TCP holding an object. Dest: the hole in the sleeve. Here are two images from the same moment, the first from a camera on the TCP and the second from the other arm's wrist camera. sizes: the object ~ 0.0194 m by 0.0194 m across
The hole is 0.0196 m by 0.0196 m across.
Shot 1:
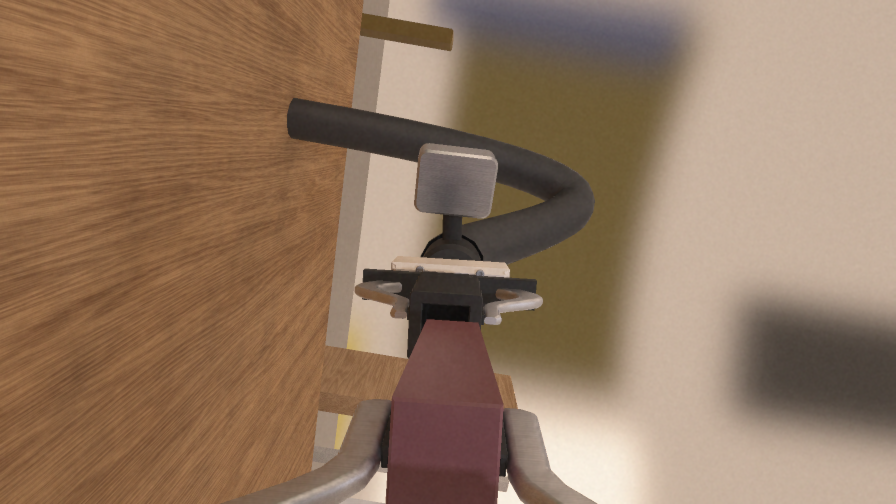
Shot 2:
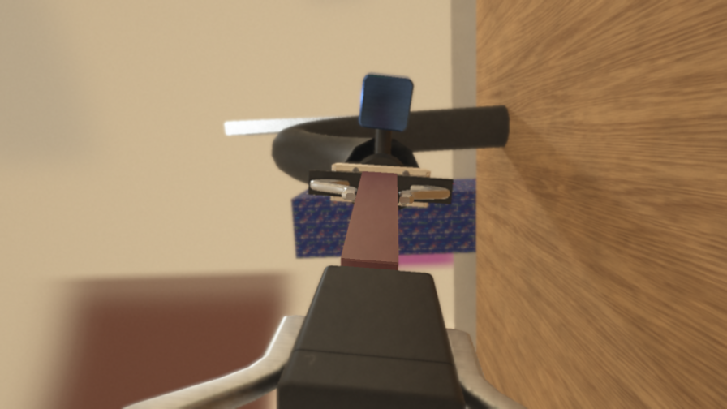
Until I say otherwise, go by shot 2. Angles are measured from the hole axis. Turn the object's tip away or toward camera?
toward

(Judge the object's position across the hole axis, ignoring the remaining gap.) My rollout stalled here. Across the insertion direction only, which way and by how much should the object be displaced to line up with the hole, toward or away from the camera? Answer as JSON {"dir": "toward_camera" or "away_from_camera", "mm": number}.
{"dir": "toward_camera", "mm": 1}

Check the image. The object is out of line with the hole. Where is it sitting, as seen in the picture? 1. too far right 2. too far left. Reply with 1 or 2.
2

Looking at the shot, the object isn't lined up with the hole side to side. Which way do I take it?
Right
